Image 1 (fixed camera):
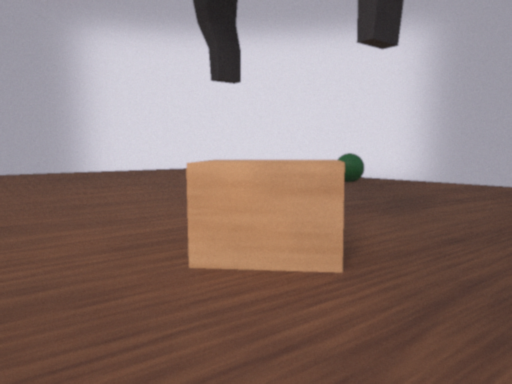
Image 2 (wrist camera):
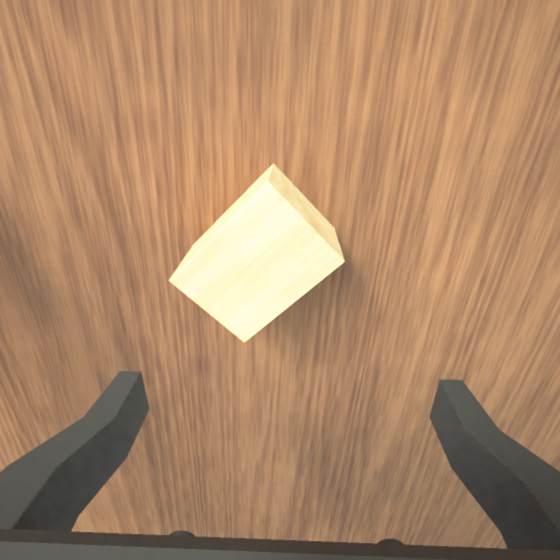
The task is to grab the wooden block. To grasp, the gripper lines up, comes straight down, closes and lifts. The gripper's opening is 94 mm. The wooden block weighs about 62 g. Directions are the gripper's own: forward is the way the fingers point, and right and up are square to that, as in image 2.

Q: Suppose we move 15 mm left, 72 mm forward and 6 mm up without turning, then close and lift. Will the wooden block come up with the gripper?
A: No.

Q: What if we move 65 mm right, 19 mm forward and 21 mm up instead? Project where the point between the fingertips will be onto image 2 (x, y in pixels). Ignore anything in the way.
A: (479, 314)

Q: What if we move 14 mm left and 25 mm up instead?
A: (241, 330)

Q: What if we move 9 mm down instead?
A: (287, 414)

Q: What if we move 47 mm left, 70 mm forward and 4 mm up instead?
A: (195, 282)

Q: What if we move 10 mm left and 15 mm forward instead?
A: (262, 364)

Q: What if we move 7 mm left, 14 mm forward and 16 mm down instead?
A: (269, 399)

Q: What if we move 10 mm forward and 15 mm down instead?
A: (287, 406)

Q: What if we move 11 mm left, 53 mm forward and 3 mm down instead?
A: (265, 313)
